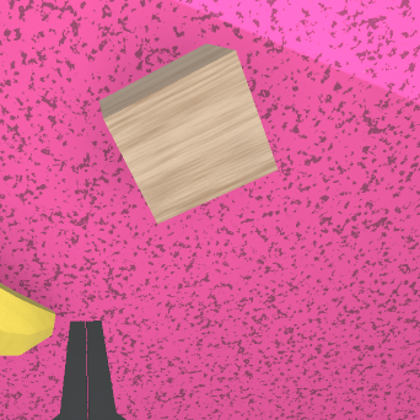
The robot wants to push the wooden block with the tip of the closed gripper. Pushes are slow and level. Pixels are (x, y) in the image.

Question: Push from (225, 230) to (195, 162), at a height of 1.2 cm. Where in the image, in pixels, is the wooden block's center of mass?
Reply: (182, 132)

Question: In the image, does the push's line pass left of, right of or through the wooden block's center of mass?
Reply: Through it

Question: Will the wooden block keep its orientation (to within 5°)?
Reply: Yes
